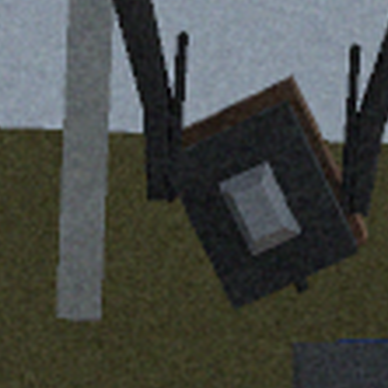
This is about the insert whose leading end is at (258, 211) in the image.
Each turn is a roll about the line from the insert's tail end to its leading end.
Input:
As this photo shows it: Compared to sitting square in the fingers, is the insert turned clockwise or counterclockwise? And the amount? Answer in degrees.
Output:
Counterclockwise, 29.8°
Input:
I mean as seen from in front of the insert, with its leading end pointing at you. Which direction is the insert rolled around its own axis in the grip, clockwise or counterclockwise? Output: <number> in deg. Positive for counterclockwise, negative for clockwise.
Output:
29.8
